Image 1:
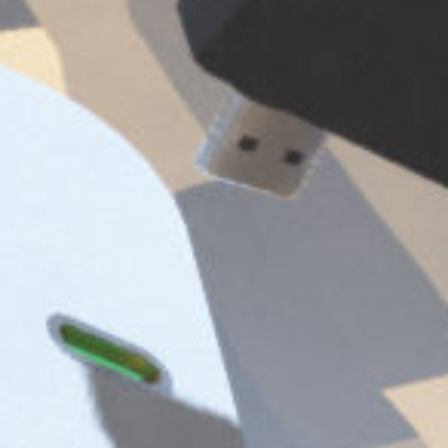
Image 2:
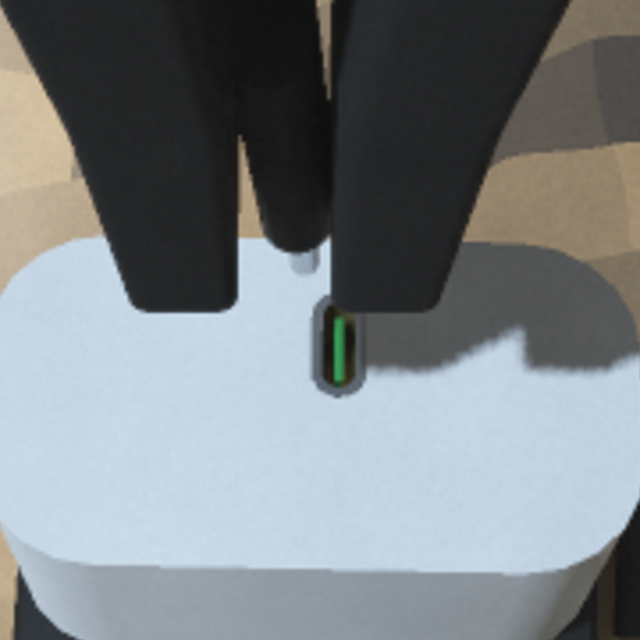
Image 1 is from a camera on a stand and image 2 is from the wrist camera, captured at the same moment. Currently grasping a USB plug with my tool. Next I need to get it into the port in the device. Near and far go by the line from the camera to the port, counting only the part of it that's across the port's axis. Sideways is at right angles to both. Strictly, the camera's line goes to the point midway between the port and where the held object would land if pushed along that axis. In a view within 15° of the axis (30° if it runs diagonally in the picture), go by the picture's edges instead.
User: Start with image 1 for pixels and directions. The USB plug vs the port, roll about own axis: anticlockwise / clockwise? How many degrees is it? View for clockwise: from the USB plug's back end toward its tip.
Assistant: anticlockwise, 1°
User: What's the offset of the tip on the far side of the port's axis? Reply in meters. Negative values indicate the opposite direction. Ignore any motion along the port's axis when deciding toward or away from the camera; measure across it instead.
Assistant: 0.0038
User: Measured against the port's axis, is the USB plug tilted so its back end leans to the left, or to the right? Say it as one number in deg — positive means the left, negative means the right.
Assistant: 10
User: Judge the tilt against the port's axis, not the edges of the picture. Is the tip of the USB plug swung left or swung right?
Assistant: It's swung right.
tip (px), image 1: (244, 180)
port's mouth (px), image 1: (110, 355)
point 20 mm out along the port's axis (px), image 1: (275, 153)
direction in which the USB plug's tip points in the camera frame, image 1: [-0.40, 0.76, 0.51]
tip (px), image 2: (304, 230)
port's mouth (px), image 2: (339, 344)
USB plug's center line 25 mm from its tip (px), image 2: (275, 53)
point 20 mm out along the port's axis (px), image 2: (348, 213)
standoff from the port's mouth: 0.0154 m
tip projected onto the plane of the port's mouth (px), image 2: (302, 328)
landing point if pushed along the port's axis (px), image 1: (120, 332)
